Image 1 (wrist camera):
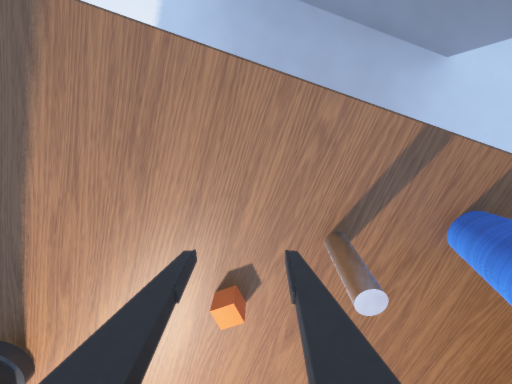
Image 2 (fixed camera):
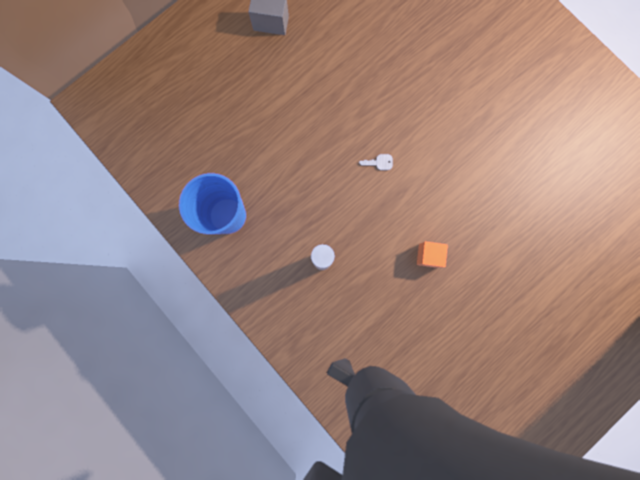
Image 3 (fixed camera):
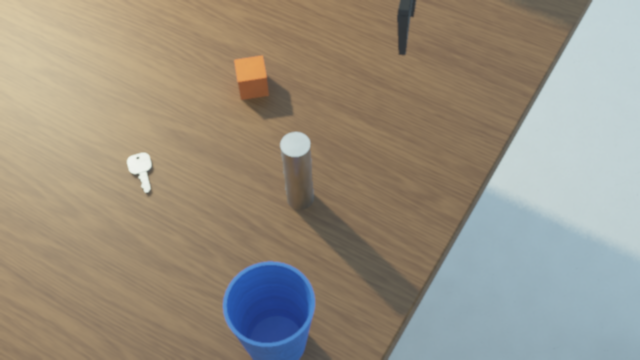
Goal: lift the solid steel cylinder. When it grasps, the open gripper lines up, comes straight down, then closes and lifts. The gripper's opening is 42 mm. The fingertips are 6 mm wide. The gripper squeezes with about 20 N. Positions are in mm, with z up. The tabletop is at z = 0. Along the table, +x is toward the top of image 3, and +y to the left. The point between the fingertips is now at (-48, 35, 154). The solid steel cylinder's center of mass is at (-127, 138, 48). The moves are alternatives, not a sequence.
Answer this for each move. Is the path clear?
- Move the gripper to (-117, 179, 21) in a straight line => No.
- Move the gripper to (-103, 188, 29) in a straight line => No.
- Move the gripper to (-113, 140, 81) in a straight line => No.
